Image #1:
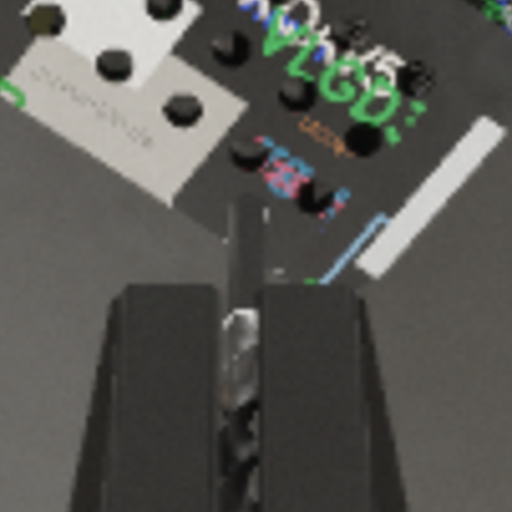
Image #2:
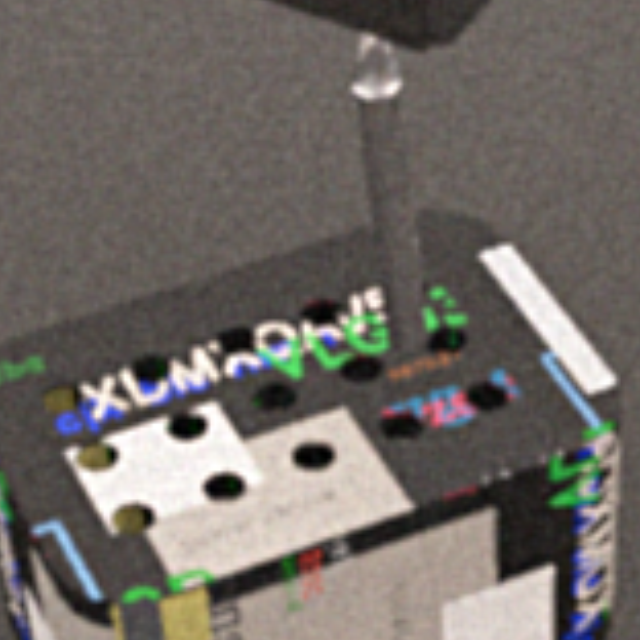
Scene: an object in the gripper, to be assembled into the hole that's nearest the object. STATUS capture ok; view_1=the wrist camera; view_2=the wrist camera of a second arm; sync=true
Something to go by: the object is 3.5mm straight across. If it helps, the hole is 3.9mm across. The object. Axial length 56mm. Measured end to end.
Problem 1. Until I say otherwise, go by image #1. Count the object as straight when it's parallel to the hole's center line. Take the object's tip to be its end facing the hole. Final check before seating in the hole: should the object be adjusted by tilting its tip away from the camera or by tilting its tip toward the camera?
It should be adjusted by tilting its tip 4° toward the camera.
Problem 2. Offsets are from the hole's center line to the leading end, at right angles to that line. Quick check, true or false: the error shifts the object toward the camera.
False
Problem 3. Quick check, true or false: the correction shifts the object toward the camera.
True
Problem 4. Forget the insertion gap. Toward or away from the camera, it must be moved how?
Toward the camera
